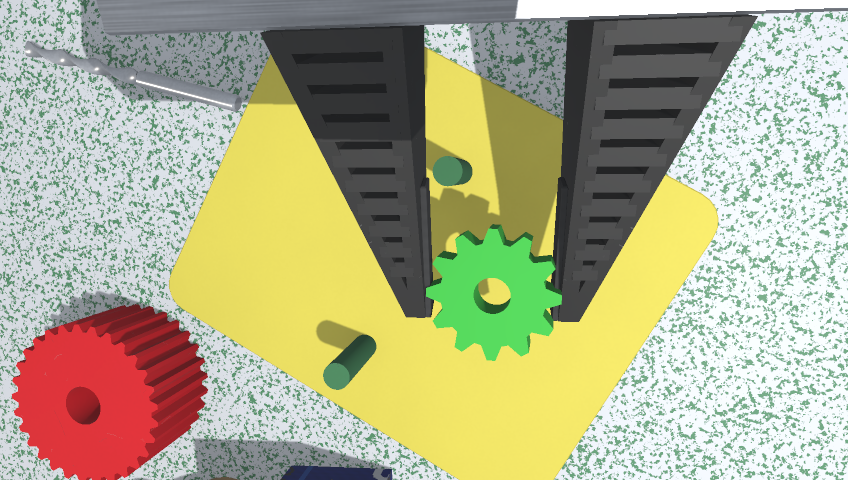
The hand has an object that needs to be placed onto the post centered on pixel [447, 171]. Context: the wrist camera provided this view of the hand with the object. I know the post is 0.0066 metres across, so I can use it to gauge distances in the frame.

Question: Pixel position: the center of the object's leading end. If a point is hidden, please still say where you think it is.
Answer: (495, 287)
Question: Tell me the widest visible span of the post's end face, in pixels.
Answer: 30 px
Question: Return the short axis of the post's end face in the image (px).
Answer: 30 px
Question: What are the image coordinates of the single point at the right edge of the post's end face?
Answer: (462, 171)
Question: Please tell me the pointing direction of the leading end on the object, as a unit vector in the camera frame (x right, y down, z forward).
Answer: [0.23, -0.15, 0.96]
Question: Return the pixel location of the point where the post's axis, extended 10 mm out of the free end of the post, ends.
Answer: (440, 170)
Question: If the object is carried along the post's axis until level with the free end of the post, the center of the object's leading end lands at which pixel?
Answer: (496, 284)
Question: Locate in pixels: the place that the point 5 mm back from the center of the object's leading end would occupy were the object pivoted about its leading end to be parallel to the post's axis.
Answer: (494, 292)
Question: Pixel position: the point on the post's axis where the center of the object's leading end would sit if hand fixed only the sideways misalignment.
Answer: (445, 171)
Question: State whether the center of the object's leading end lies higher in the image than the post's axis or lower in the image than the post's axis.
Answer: Lower
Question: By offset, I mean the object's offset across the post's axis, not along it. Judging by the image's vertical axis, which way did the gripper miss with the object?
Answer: Down
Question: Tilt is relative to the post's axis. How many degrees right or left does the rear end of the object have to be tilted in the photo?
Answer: 3° right.
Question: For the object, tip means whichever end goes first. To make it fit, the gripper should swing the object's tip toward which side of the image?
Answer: Left
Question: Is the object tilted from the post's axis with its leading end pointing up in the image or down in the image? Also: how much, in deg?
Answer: Up, 2 degrees
